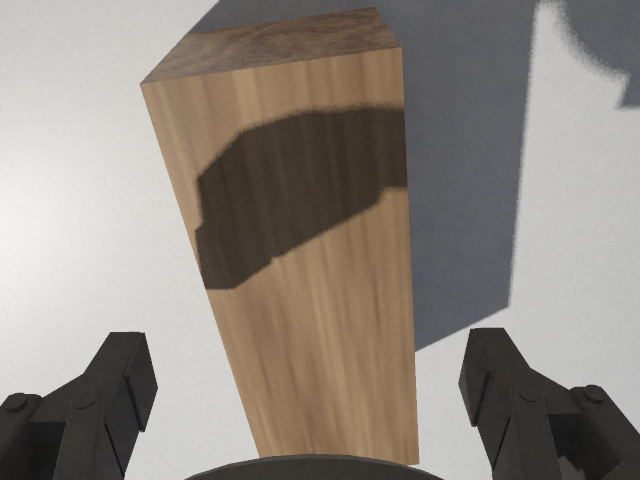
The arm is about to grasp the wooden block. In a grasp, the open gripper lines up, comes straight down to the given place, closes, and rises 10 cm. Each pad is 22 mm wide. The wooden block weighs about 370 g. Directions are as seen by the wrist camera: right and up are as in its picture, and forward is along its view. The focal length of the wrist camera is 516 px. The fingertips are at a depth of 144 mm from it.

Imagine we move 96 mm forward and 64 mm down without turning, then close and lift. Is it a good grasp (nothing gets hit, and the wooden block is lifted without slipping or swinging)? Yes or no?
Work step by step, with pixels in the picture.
Open fingertips: (220, 450) and (407, 447)
Their height above the table: 37 mm
Way in: clear.
The fingers overlap it by 21 mm from their tips.
They only catch its edge, so the first finger pushes it aside.
Answer: No

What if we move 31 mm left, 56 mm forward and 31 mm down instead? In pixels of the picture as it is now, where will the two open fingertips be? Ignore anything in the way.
(118, 407) and (344, 404)

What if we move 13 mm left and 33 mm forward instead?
(145, 338) and (399, 335)
